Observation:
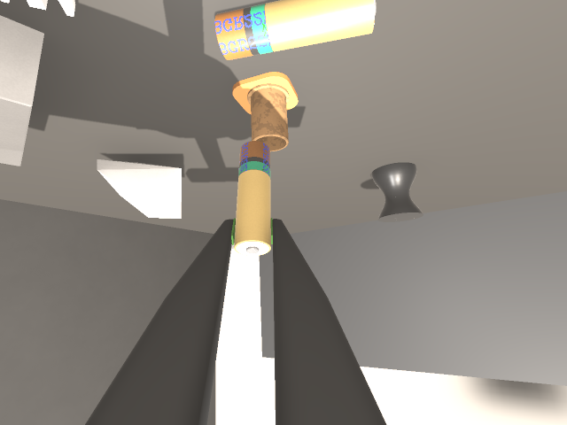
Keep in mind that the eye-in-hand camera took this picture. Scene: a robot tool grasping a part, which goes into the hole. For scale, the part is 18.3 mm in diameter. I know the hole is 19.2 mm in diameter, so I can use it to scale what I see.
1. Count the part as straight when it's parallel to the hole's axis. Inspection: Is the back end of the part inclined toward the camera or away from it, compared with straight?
The back end is inclined 18° toward the camera.
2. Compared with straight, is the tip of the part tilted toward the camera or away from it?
The tip is tilted 18° away from the camera.
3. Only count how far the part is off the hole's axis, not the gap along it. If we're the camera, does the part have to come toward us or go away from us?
toward us
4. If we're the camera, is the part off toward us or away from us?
away from us
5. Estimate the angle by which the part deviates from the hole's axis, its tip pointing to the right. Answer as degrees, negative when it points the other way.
2
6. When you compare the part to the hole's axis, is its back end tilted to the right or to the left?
left
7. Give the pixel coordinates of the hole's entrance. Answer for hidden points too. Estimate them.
(270, 143)
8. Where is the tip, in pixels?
(255, 151)
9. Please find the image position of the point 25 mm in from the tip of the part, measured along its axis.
(254, 184)
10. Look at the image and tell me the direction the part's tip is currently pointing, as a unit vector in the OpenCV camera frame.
[-0.03, -0.85, 0.52]
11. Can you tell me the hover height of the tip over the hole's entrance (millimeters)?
2.7 mm
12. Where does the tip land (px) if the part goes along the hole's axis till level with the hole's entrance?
(255, 147)
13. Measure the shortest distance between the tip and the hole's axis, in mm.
10.0 mm
